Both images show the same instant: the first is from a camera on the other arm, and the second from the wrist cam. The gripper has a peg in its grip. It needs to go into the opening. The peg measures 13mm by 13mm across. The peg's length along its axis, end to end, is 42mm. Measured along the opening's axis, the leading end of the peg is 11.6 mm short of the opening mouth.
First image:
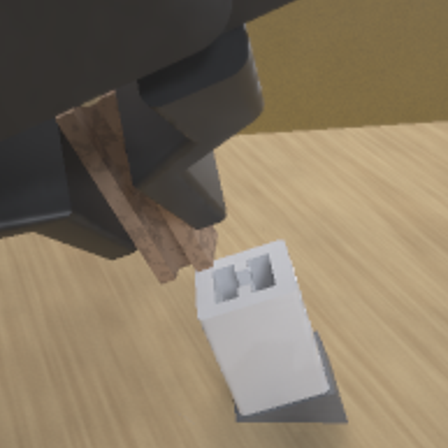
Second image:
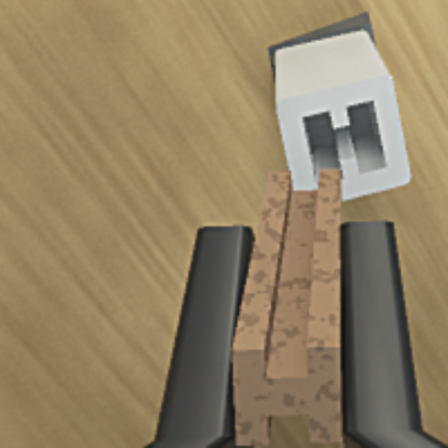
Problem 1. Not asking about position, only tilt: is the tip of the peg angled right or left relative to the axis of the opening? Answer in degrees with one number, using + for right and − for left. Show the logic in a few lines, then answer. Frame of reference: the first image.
Tip at x=190, y=259
30 mm back along its center line: x=123, y=145
If it were straight, that would be at x=138, y=138
The difference has a component of 17.2 px left
At about 4.94 px/mm, that's 17.2 / 4.94 = 3.5 mm
Its rear end leans asin(3.5 / 30) = 7° that way, so its tip points right
Answer: 7
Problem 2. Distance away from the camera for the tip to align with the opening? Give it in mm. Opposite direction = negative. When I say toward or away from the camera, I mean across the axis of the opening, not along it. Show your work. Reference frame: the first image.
The first image: tip at x=190, y=259, opening at x=242, y=277
The second image: tip at x=306, y=203, opening at x=344, y=142
Let g be the gap along the axis, d the offset away from the first image's camera, and s the offset to the right in the first image
s ≈ -9.9 mm
In the first image it looks 8.2 mm out along the axis: 0.85 g + 0.53 d + 0.02 s = 8.2
In the second image it looks 8.3 mm out along the axis: 0.44 g - 0.9 d - 0.09 s = 8.3
Solving: g = 11.5 mm, d = -2.6 mm
Answer: 2.6
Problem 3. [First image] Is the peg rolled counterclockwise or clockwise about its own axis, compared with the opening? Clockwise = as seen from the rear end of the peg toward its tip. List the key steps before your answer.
Across its tip, its midline runs from x=165, y=267 to x=215, y=250
Matched to the opening, that would run from x=164, y=270 to x=215, y=247
So it's rolled about 10° clockwise
Answer: clockwise
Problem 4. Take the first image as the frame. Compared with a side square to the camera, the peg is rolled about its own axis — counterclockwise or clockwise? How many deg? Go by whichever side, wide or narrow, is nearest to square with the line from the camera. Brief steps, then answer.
Across its tip, its midline runs from x=165, y=267 to x=215, y=250
Square to the camera, that would run from x=165, y=273 to x=214, y=244
So it's rolled about 24° clockwise
Answer: clockwise, 24°
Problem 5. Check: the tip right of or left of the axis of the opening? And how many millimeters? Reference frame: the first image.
left, 9.9 mm
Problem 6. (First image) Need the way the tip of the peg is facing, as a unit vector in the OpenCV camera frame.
[0.41, 0.70, 0.58]
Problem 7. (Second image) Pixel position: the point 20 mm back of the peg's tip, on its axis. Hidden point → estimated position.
x=299, y=276
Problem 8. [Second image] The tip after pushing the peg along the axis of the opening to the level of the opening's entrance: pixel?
x=303, y=172
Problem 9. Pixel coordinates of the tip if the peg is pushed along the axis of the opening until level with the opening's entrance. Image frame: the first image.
x=206, y=298
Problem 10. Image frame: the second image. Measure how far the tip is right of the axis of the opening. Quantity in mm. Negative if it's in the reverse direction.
-9.3
